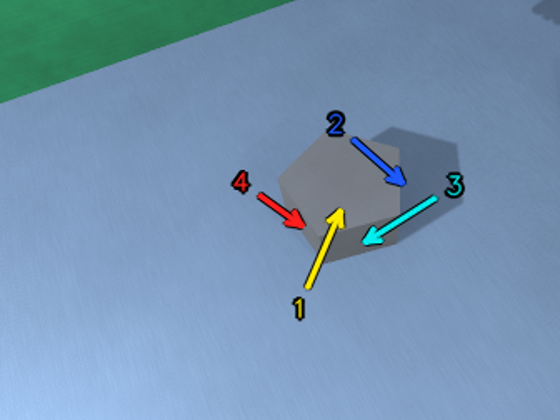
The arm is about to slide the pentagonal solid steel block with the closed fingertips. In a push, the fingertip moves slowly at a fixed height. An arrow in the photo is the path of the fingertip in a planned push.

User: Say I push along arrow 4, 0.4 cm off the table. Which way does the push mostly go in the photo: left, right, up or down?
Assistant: right

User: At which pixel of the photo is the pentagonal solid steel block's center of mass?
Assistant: (345, 195)

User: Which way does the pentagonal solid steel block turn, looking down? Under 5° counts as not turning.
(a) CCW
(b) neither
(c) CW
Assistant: a
